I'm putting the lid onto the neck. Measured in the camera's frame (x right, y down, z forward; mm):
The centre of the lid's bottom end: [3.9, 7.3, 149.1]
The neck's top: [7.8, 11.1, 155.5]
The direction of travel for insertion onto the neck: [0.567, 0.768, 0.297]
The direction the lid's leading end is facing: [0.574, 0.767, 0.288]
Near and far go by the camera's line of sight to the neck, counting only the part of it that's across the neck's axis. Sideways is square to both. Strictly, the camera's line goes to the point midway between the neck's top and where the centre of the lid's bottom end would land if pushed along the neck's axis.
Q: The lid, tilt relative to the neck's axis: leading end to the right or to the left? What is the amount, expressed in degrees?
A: right, 0.4°

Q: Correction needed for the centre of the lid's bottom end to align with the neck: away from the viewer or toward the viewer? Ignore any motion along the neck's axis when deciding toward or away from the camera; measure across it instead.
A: away

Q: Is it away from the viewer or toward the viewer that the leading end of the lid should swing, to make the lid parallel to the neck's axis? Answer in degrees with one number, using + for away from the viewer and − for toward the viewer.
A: 0.6
